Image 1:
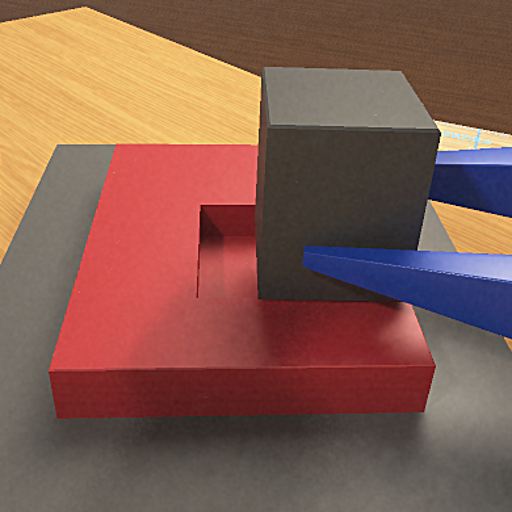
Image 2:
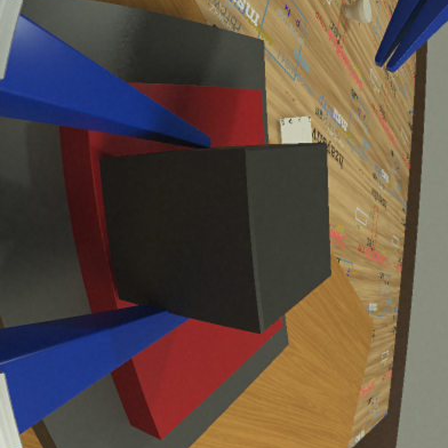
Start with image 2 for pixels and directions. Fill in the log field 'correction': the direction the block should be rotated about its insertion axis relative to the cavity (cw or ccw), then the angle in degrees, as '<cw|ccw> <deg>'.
ccw 1.8

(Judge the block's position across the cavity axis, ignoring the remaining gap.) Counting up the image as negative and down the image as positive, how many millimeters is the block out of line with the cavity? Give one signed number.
-2.6 mm

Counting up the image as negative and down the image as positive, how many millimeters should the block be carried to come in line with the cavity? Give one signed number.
+2.6 mm

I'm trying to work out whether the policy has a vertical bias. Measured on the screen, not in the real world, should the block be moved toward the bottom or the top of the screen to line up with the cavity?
Bottom

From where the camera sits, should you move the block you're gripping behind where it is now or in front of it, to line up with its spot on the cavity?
Behind

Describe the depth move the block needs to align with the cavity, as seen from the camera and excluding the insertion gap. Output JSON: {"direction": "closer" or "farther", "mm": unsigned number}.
{"direction": "farther", "mm": 17.5}

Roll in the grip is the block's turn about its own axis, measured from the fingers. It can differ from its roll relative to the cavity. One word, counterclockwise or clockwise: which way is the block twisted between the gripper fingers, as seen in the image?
counterclockwise
